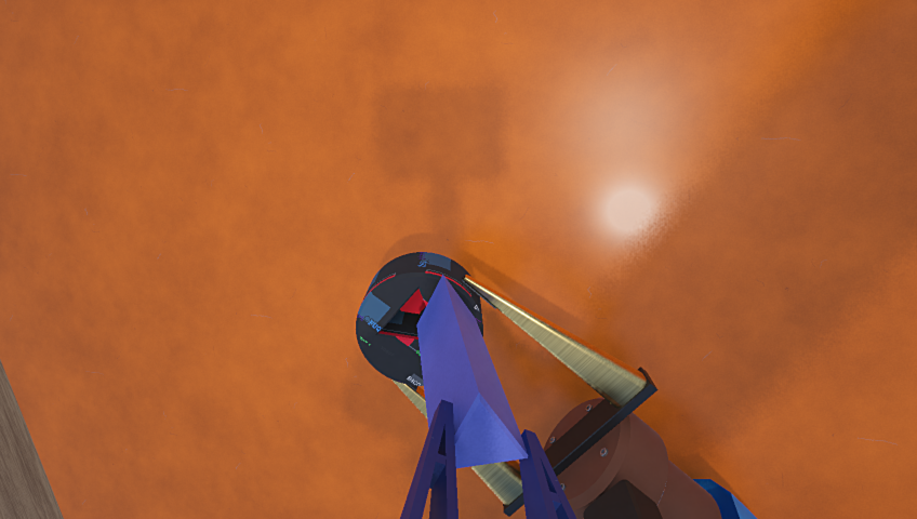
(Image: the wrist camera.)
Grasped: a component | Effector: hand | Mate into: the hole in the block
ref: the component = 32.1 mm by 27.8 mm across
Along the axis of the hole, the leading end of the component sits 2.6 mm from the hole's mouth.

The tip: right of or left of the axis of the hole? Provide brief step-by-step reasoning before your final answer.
Tip at (445, 305), hole at (412, 323)
Gap along the axis ≈ 2.6 mm
Pushed straight in, it lands at (445, 303)
Its miss has a component of 29.5 px right
Scale that way ≈ 1.82 px/mm
Offset = 29.5 / 1.82 = 16.2 mm
So: Right
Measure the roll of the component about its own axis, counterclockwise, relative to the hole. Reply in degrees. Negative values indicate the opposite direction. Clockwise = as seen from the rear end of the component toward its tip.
13
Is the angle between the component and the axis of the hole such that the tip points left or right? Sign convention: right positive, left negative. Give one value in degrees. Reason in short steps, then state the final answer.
Tip at (445, 305)
50 mm back along its center line: (457, 352)
If it were straight, that would be at (442, 355)
The difference has a component of 14.9 px right
At about 2.28 px/mm, that's 14.9 / 2.28 = 6.5 mm
Its rear end leans asin(6.5 / 50) = 7° that way, so its tip points left
So: -7
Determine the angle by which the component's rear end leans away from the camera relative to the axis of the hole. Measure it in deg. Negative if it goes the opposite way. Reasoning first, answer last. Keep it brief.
Tip at (445, 305)
50 mm back along its center line: (457, 352)
If it were straight, that would be at (442, 355)
The difference has a component of 4.6 px toward the camera
At about 1.99 px/mm, that's 4.6 / 1.99 = 2.3 mm
Its rear end leans asin(2.3 / 50) = 3° that way, so its tip points away from the camera
So: -3
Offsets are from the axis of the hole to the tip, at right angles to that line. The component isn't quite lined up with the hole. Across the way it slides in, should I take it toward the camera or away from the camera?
away
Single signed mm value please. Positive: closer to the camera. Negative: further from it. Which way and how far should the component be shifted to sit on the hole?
-14.5
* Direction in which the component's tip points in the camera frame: [-0.14, -0.30, 0.94]
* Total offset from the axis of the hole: 21.7 mm
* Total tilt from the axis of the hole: 8°
